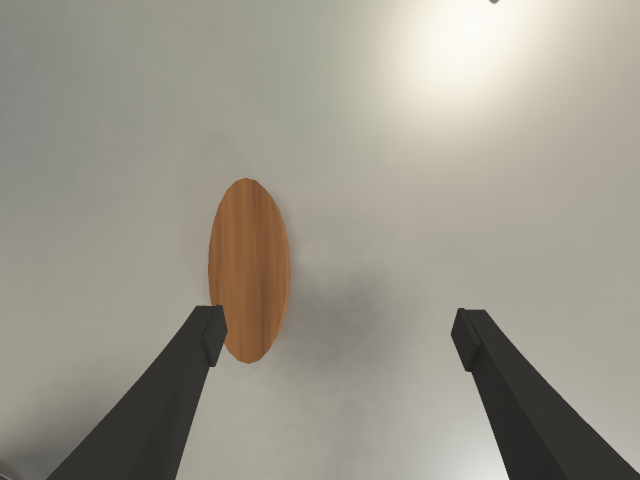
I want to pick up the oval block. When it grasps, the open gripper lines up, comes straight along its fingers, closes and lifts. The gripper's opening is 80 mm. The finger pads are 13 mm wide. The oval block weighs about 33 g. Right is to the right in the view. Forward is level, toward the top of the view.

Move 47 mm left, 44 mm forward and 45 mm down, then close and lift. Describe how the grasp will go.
The fingers miss it, and close on air.

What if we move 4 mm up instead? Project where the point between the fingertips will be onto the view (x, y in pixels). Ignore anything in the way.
(338, 321)

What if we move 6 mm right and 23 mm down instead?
(351, 309)

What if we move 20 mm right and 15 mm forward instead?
(394, 275)

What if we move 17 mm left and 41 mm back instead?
(290, 438)

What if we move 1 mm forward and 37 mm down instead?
(336, 301)

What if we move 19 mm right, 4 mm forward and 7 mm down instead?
(389, 305)

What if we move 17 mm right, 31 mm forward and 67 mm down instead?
(365, 240)
